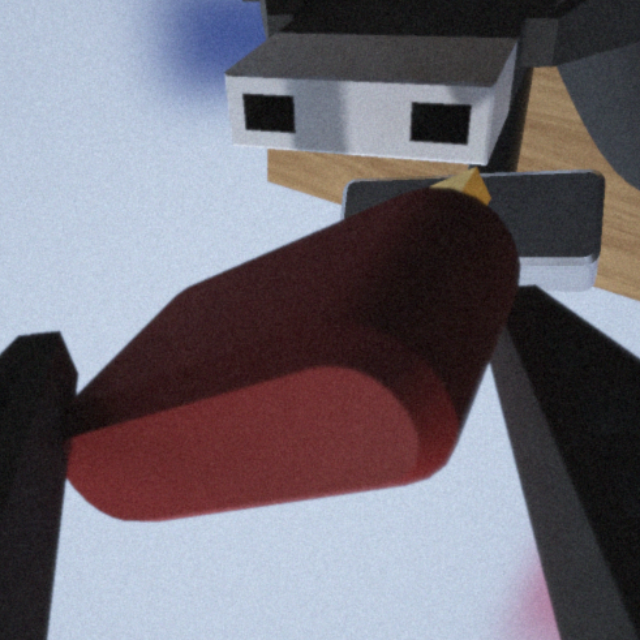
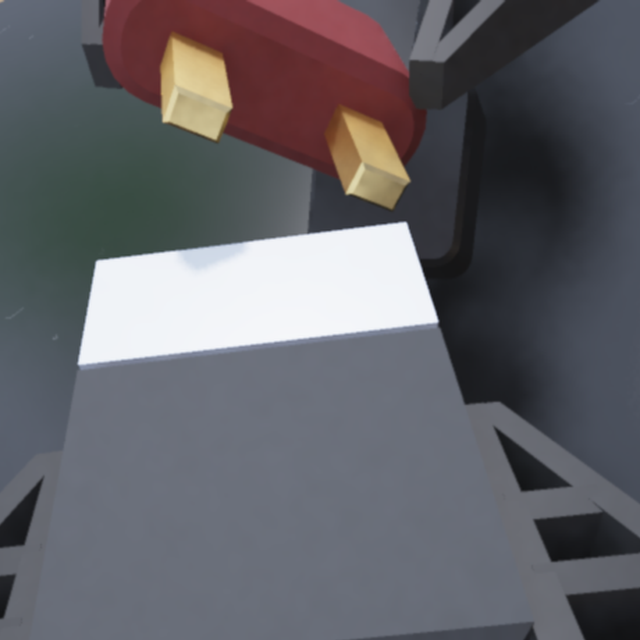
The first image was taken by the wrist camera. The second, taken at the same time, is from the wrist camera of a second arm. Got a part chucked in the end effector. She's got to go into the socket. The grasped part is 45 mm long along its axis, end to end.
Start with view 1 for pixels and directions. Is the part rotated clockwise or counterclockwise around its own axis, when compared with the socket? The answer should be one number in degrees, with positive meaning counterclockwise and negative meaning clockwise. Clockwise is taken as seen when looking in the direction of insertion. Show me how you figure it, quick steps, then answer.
Across its tip, its midline runs from (371, 210) to (385, 238)
Matched to the socket, that would run from (378, 209) to (378, 239)
So it's rolled about 30° counterclockwise
Answer: 30

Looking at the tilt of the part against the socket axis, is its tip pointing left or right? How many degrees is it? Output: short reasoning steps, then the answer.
Tip at (378, 224)
30 mm back along its center line: (280, 359)
If it were straight, that would be at (296, 364)
The difference has a component of 17.0 px left
At about 9.97 px/mm, that's 17.0 / 9.97 = 1.7 mm
Its tail end leans asin(1.7 / 30) = 3° that way, so its tip points right
Answer: Right, 3 degrees

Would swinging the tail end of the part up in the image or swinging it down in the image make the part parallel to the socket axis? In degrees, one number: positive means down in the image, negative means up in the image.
0

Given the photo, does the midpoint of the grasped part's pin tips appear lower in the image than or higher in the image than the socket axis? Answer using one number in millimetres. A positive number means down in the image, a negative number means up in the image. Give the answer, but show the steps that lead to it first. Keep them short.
Tip at (378, 224), socket at (351, 118)
Gap along the axis ≈ 7.0 mm
Pushed straight in, it lands at (392, 200)
Its miss has a component of 74.7 px down in the image
Scale that way ≈ 7.59 px/mm
Offset = 74.7 / 7.59 = 9.8 mm
Answer: 9.8

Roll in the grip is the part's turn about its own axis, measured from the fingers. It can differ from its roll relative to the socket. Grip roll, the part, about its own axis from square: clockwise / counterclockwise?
Counterclockwise
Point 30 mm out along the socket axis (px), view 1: (261, 227)
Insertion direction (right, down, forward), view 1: [0.37, -0.62, 0.69]
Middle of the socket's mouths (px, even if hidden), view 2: (255, 278)
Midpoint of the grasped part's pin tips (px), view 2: (292, 154)
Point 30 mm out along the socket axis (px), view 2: (247, 159)
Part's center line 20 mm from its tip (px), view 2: (272, 86)
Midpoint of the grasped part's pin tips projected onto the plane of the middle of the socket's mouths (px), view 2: (296, 185)

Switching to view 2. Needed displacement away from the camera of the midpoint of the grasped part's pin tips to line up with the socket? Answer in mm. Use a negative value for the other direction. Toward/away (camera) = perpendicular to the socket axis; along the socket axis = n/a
10.4
